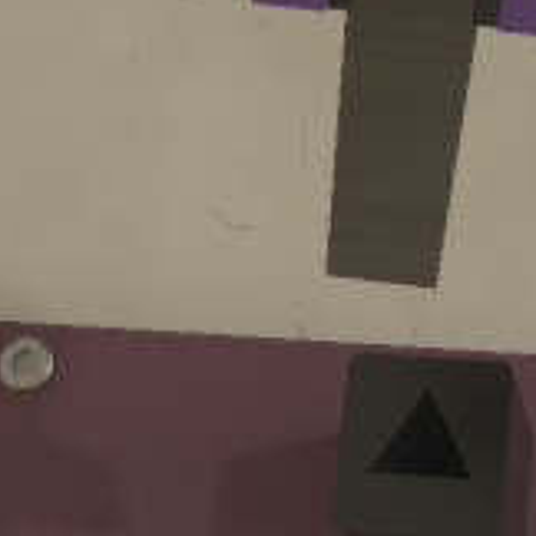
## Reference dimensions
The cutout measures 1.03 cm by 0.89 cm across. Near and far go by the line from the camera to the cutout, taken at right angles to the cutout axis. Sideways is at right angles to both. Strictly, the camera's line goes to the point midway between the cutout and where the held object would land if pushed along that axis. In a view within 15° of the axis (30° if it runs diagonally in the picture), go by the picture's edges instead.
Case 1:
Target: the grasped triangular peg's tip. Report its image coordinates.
[383, 259]

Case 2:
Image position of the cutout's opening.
[422, 446]

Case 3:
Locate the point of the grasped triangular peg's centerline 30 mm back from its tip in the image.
[411, 20]

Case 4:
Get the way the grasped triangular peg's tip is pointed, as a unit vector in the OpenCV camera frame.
[-0.04, 0.56, 0.83]

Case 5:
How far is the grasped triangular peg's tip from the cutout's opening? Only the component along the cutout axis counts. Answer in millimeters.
Hard to tell when looking along the axis: roughly 14 to 35 mm. A look from the side would help.

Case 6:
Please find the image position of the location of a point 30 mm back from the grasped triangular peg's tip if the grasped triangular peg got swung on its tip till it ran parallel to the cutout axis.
[323, 126]

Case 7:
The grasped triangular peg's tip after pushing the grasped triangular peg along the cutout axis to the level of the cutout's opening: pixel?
[428, 358]

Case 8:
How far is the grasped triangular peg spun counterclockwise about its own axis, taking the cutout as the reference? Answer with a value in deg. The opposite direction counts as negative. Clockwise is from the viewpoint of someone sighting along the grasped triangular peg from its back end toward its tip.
1.1

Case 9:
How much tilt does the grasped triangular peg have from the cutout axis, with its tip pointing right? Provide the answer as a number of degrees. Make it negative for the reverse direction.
-17.8

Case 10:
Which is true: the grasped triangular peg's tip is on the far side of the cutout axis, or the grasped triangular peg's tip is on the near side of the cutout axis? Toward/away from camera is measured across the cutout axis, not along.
Far side

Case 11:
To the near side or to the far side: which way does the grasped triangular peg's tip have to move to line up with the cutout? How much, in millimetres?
Near side, 8 mm

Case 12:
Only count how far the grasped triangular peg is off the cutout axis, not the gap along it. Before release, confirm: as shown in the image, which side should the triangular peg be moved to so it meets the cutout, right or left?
Left

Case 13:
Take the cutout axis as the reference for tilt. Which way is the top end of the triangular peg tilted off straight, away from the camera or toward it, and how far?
Away from the camera, 10.6 degrees

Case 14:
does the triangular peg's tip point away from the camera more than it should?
no
